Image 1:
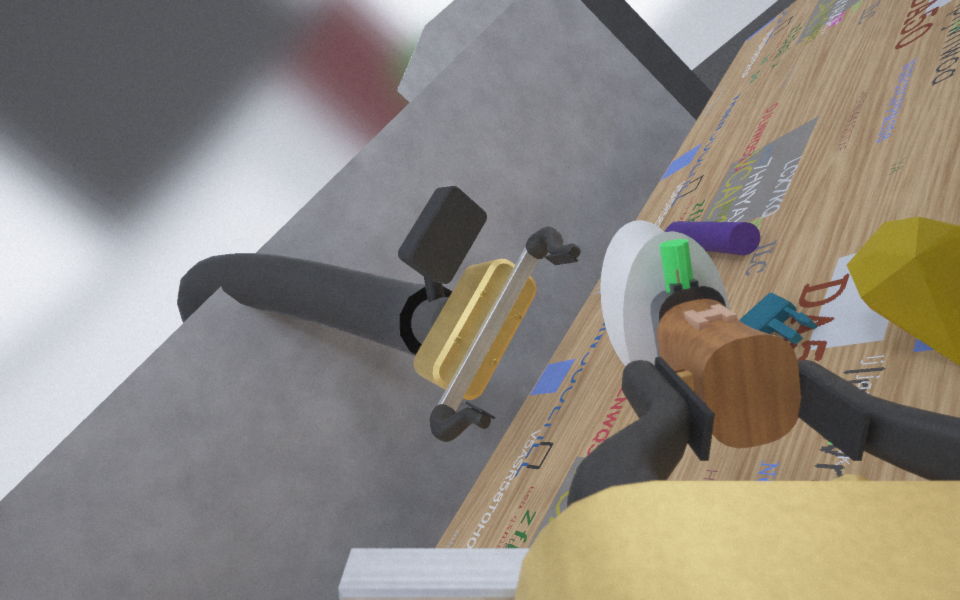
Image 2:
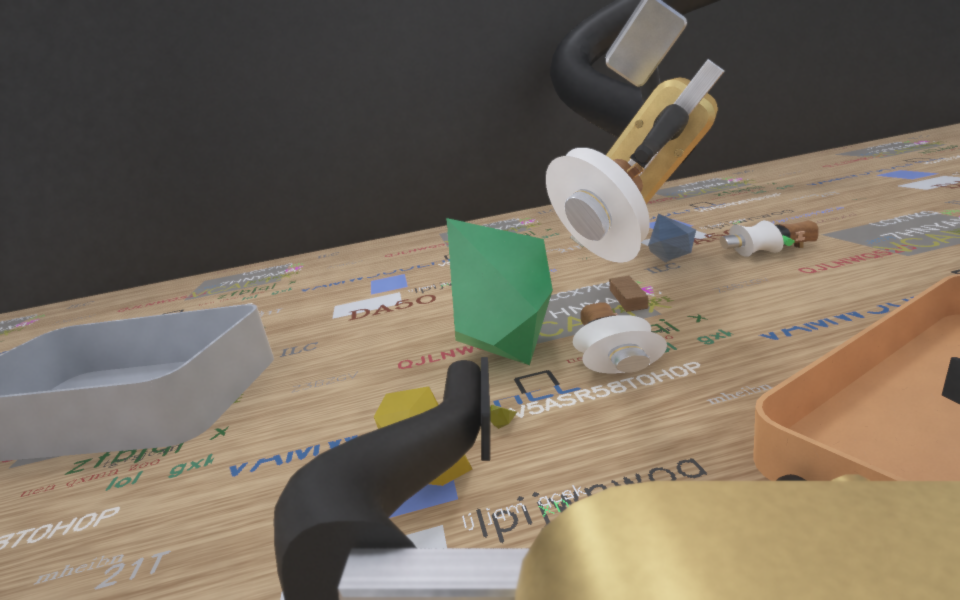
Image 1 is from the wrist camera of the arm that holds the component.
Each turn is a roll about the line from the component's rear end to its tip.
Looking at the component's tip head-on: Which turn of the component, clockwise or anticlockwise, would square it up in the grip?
anticlockwise

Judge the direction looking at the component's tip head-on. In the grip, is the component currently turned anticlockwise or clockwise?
clockwise

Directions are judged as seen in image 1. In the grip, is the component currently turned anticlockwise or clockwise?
anticlockwise
